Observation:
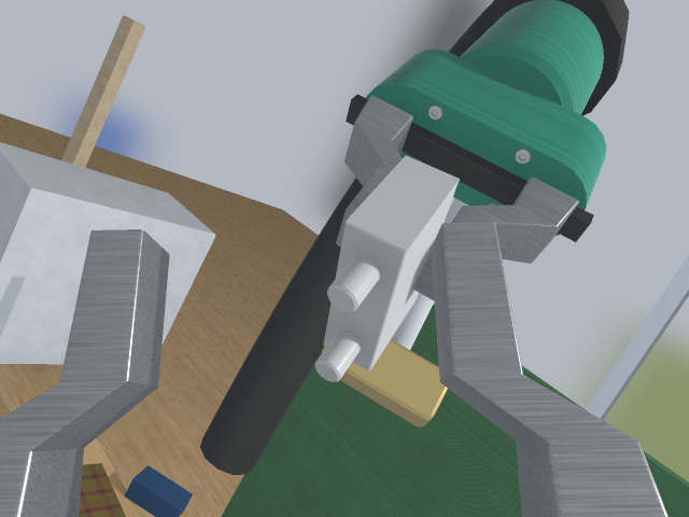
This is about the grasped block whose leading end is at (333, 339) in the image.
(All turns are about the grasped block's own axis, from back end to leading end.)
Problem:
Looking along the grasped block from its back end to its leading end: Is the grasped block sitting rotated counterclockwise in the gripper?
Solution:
no
